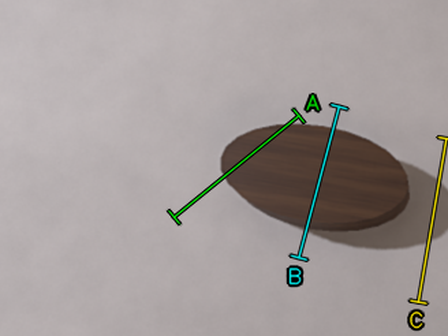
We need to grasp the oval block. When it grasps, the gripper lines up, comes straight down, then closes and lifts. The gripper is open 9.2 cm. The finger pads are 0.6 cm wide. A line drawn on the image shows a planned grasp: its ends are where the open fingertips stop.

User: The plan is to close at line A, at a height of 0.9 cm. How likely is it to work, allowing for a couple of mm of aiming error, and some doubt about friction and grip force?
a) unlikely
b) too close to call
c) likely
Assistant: a
